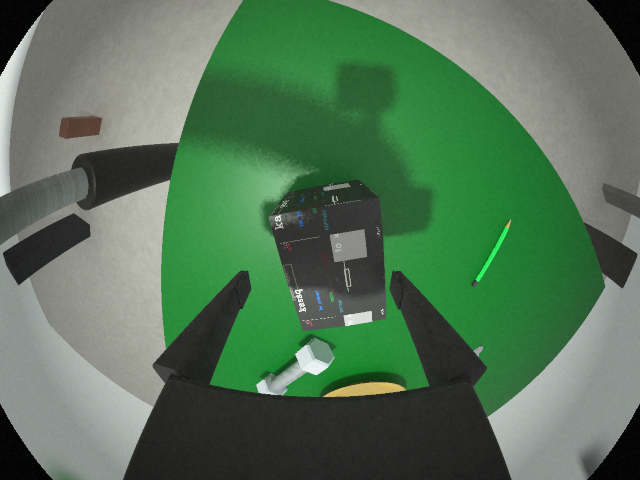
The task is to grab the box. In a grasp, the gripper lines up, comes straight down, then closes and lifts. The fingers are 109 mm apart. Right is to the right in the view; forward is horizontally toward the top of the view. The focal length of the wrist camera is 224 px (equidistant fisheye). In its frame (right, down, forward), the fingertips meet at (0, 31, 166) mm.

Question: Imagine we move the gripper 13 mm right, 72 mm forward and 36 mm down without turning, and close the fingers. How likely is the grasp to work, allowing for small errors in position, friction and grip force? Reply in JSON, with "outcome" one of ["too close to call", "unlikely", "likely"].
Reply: {"outcome": "unlikely"}

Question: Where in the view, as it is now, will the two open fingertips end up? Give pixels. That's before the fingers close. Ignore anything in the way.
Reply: (269, 178) and (403, 180)

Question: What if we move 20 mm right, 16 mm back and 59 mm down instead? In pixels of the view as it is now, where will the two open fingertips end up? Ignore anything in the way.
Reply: (287, 262) and (391, 261)

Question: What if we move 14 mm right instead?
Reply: (267, 280) and (407, 279)

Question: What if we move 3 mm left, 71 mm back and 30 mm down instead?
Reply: (265, 319) and (369, 320)

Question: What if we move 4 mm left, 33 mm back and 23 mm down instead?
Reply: (257, 295) and (374, 295)

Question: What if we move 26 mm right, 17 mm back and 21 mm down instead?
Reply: (287, 283) and (408, 282)

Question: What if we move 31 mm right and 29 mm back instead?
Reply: (291, 309) and (417, 306)

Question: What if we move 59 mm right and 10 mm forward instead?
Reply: (326, 270) and (456, 266)

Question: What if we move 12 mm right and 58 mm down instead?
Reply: (277, 248) and (386, 248)
